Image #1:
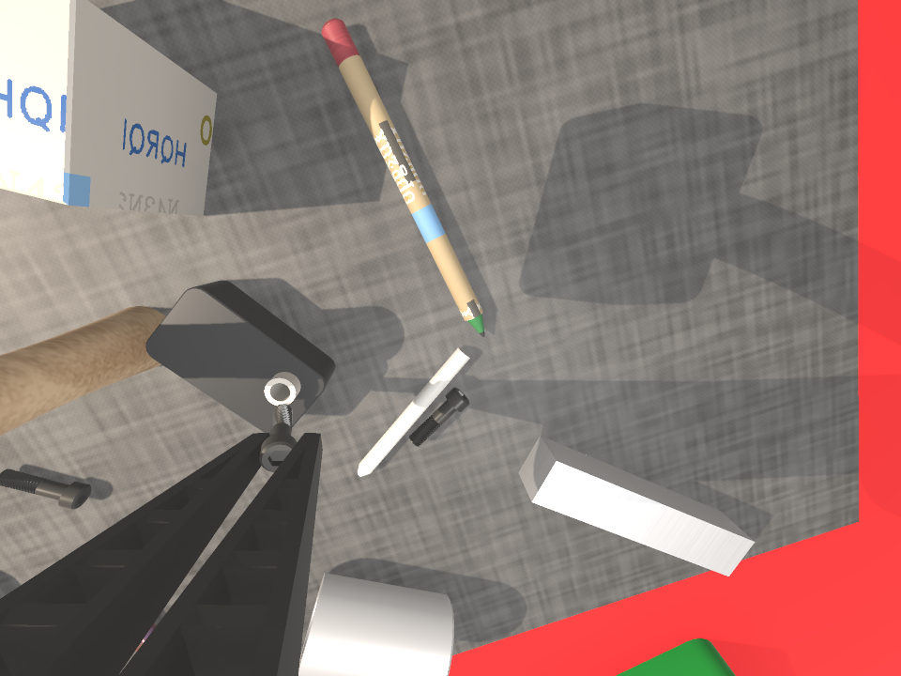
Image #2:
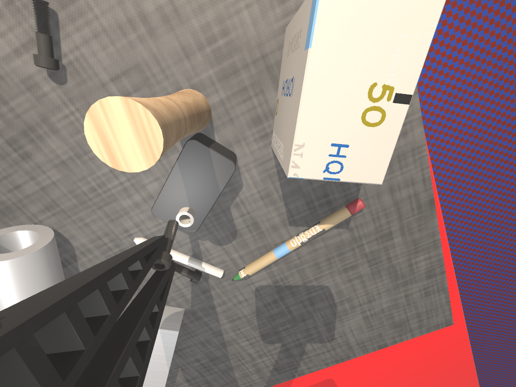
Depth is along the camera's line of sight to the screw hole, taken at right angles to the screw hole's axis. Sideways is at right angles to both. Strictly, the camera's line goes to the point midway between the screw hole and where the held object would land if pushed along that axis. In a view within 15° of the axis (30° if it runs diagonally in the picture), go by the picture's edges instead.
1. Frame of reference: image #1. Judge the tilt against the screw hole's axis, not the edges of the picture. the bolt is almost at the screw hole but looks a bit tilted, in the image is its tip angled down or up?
its tip is angled up.
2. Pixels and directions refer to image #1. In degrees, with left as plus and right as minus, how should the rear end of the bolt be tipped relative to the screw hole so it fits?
+14°
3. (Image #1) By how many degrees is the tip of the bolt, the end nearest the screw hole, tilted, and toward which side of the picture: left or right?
14° to the left
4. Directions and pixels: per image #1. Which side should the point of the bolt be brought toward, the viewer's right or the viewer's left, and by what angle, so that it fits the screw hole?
The viewer's right, 14°
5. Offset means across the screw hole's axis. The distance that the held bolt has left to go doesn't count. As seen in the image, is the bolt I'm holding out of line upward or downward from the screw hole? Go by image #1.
downward
